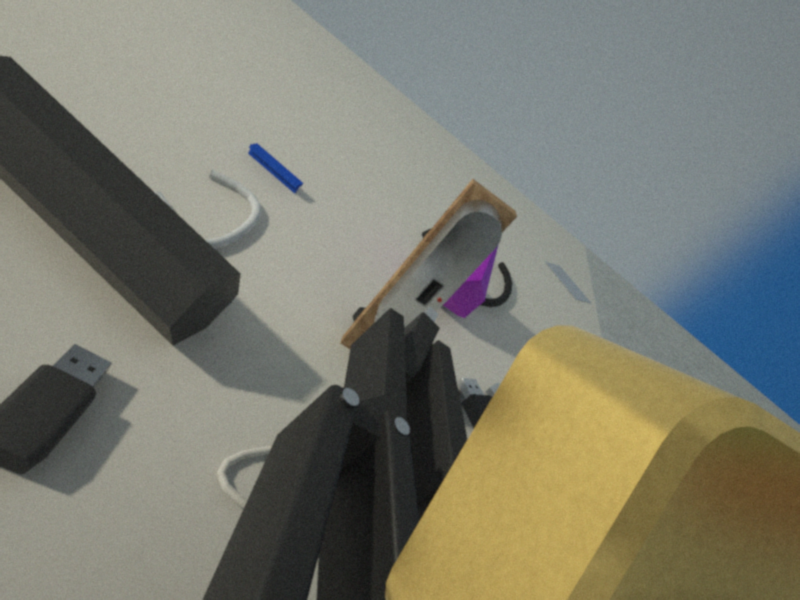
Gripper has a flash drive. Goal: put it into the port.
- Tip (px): [423, 319]
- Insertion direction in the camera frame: [0.12, -0.49, 0.86]
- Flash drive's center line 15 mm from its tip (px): [413, 336]
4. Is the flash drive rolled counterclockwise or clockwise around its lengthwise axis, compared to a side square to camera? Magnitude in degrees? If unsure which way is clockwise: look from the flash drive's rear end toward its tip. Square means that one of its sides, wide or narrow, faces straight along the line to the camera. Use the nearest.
17° clockwise
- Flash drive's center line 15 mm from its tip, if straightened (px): [420, 341]
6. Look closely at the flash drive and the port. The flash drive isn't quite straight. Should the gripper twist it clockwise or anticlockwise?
anticlockwise
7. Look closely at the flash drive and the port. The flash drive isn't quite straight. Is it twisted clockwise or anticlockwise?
clockwise
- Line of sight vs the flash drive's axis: 29°
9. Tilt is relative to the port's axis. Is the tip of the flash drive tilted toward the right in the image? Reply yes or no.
yes
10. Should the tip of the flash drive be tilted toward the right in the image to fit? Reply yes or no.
no
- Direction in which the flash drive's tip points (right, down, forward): [0.29, -0.37, 0.88]
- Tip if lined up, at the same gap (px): [426, 314]
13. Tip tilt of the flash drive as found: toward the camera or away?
As found, the tip is tilted 6° away from the camera.
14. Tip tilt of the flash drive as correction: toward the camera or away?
As correction, the tip should be tilted 6° toward the camera.
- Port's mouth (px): [429, 292]
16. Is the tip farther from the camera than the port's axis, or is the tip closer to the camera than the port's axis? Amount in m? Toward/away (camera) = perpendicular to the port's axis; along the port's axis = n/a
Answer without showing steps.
0.0023 m farther
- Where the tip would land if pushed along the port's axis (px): [426, 297]
